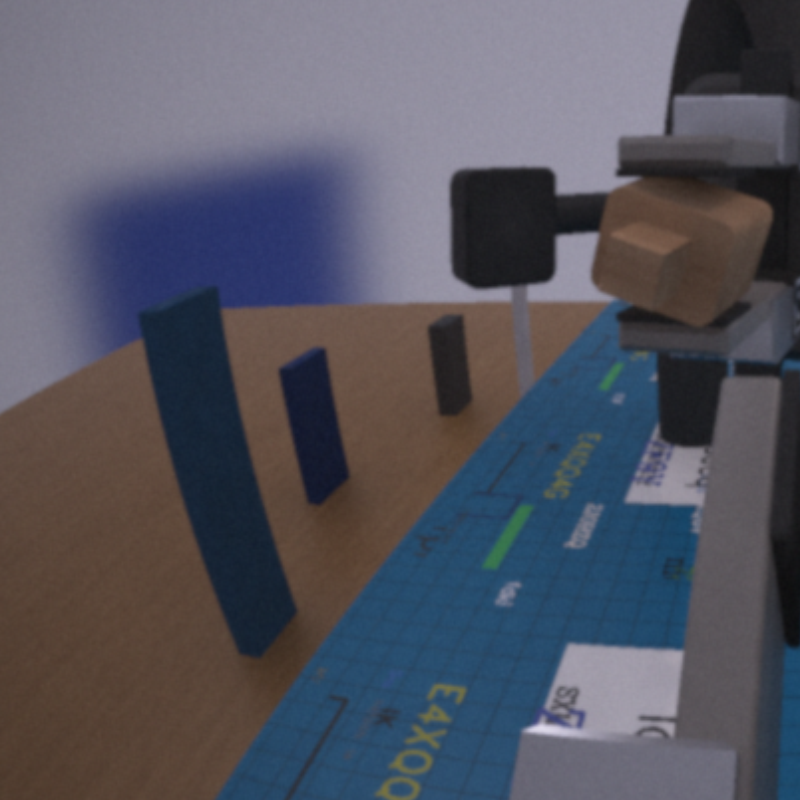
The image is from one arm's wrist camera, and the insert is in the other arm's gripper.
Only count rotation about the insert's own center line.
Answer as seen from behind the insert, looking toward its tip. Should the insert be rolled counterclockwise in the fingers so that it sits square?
No
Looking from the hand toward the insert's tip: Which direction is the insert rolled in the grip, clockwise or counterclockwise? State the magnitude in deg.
Counterclockwise, 17.3°
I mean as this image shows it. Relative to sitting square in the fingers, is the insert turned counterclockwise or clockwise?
Clockwise
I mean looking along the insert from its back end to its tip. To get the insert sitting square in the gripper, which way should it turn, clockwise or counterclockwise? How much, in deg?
Clockwise, 17.3°
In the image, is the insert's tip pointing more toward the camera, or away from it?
Toward
